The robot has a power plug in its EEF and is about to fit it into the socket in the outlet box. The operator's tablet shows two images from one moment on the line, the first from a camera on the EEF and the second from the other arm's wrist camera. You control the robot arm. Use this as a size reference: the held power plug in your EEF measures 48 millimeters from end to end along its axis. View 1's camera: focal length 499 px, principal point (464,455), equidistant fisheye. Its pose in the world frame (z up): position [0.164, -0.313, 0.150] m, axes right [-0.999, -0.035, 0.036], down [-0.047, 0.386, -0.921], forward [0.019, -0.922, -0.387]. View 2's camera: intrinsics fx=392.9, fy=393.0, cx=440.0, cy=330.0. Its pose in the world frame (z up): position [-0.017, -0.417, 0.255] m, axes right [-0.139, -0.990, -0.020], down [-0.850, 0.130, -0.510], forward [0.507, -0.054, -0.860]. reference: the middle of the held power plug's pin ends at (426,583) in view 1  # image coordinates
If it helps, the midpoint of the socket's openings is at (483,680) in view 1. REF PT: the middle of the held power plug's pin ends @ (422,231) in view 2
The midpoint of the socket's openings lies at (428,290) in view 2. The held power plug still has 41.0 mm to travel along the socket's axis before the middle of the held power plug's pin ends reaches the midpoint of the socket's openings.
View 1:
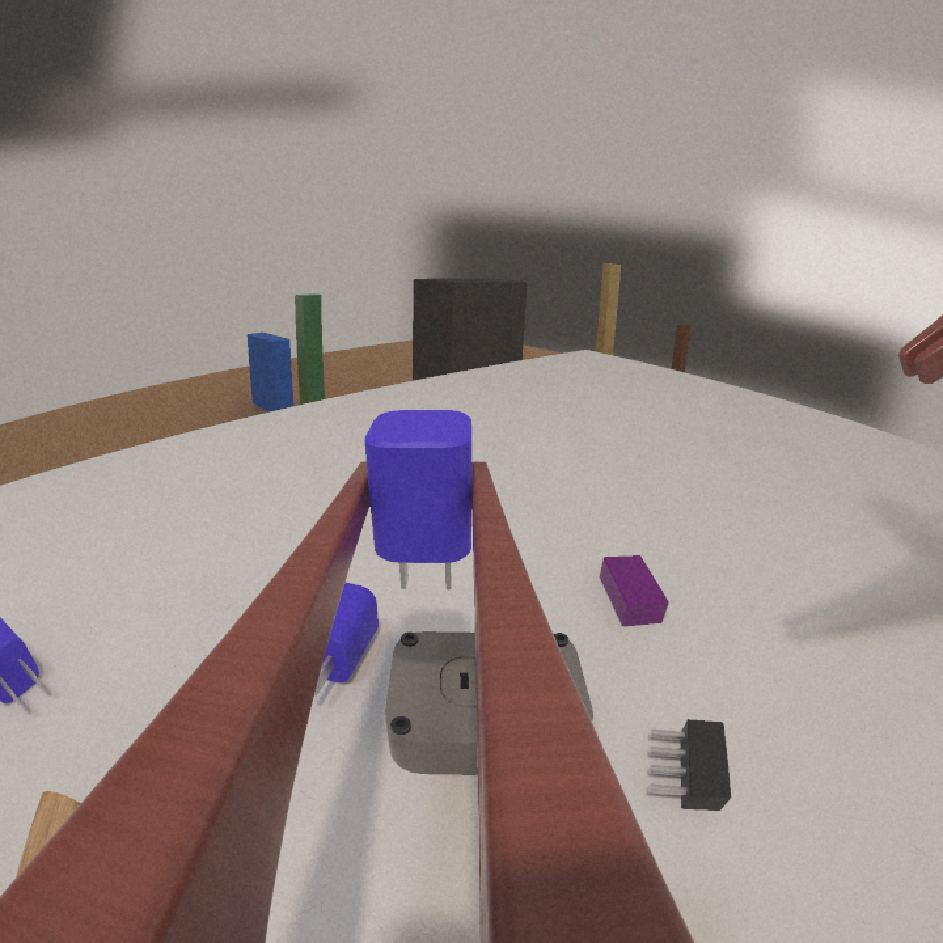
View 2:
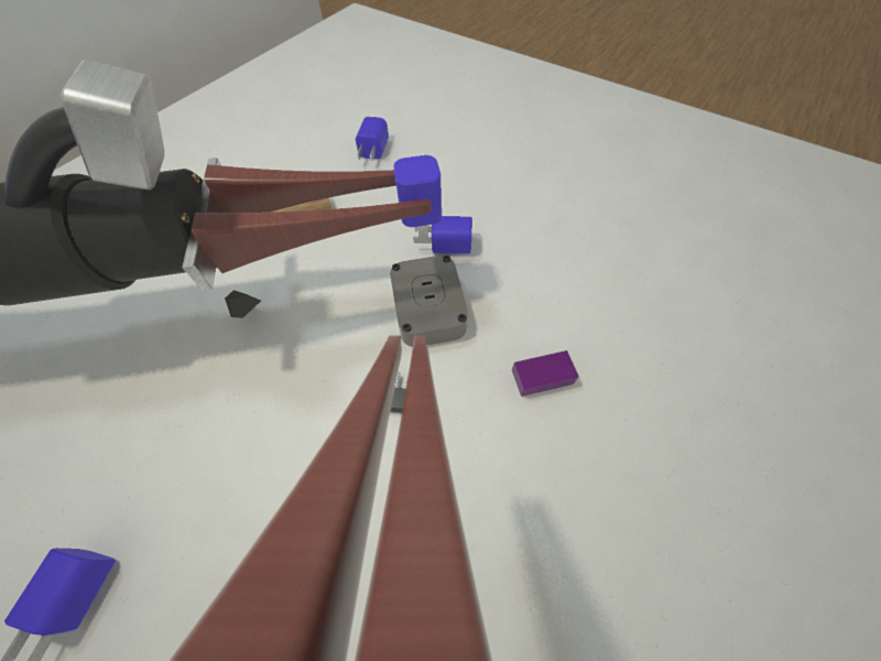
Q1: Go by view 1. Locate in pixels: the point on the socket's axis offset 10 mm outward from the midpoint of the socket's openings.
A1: (485,660)
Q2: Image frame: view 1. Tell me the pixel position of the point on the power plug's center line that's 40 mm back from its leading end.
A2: (421,455)
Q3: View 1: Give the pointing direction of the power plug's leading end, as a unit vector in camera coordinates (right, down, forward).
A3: [0.00, 0.92, 0.39]
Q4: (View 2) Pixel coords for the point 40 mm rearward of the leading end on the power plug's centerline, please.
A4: (417,180)
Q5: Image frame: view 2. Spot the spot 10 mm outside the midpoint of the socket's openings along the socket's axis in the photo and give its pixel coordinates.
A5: (427,281)
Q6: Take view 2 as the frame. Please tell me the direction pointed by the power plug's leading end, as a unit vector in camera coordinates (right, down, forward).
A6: [0.03, 0.54, 0.84]
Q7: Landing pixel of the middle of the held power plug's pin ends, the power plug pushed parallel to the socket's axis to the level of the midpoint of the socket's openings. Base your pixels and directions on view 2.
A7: (425,270)
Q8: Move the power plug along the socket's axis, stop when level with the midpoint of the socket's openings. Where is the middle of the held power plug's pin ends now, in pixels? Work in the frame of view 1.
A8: (427,677)
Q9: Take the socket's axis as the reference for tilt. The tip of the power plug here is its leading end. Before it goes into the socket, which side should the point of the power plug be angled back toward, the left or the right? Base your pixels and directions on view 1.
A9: It should be angled back toward the left.
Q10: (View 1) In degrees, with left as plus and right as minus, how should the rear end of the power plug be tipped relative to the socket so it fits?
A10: -2°
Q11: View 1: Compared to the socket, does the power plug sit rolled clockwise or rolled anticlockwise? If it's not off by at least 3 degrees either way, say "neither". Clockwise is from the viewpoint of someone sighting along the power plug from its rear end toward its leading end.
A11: neither
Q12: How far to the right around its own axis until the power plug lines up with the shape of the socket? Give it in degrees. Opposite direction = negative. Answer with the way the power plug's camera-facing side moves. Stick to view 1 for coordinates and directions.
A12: 1
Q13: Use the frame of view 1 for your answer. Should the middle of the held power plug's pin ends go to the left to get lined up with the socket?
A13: no
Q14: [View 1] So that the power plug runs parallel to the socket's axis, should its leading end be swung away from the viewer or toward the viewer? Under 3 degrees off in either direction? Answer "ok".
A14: ok
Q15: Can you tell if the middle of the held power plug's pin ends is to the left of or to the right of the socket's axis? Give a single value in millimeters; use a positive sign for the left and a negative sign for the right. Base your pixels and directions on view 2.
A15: 1
